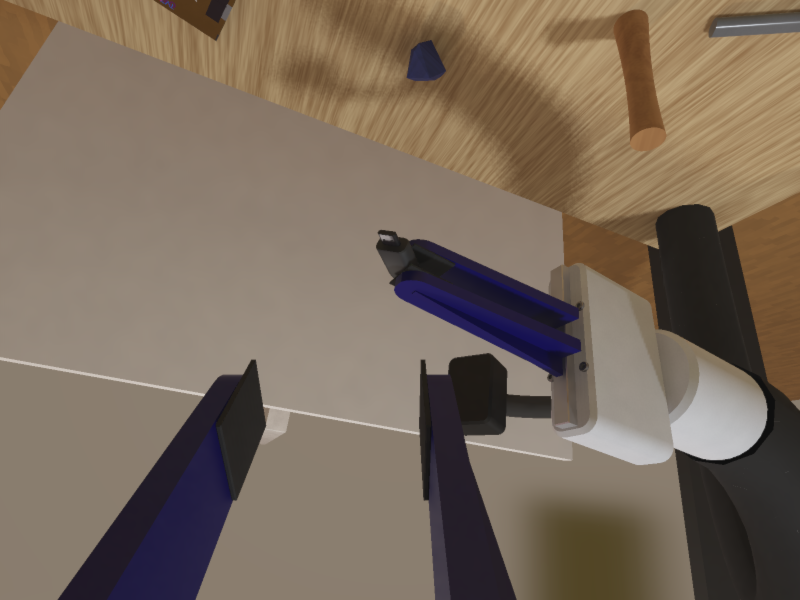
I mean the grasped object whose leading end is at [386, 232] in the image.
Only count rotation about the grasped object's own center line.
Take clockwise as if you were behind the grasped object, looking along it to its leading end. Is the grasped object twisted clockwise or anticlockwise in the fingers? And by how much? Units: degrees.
15° anticlockwise

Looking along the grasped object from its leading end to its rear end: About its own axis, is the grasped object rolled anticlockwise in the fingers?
no

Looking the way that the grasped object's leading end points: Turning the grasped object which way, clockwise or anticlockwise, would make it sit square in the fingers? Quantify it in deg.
15° clockwise

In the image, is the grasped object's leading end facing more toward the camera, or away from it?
toward

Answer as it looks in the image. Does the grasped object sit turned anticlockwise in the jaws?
no
